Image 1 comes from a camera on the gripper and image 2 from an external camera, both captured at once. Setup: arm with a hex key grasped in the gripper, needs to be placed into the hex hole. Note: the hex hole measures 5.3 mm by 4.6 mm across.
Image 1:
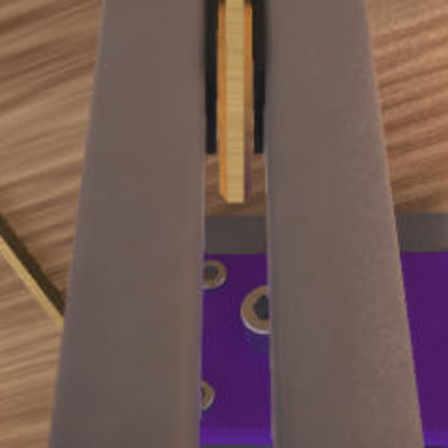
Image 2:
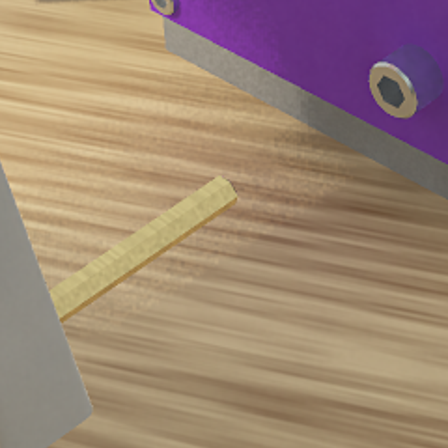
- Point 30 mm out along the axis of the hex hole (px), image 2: (243, 194)
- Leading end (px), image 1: (235, 193)
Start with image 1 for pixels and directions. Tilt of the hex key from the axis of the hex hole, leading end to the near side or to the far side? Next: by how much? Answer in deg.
Near side, 5 degrees
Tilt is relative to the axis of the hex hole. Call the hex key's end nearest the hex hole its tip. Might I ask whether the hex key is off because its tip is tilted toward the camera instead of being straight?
Yes
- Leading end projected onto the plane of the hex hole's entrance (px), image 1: (263, 325)
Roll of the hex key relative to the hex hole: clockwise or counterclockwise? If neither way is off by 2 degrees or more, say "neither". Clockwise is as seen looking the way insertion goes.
Counterclockwise
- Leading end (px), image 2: (229, 188)
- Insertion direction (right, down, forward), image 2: [0.67, -0.49, 0.55]
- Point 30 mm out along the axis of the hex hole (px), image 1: (243, 188)
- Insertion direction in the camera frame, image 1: [0.13, 0.76, 0.64]
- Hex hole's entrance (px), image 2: (390, 91)
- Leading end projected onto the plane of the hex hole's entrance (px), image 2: (393, 75)
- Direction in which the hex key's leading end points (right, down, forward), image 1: [0.00, 0.83, 0.55]
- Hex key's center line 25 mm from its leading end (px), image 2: (77, 292)
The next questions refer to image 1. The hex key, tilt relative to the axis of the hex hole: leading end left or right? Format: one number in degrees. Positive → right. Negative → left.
-9
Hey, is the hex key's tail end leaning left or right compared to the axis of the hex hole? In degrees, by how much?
Right, 9 degrees
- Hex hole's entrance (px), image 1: (268, 307)
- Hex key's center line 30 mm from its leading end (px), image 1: (234, 26)
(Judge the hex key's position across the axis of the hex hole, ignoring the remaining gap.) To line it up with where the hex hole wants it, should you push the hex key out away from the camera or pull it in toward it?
Push out
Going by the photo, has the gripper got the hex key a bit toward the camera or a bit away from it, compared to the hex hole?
A bit toward the camera, 3.0 mm.
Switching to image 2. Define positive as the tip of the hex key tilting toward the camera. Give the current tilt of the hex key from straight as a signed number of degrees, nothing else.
10
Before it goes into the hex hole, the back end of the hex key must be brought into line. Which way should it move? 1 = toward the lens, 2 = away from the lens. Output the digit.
1
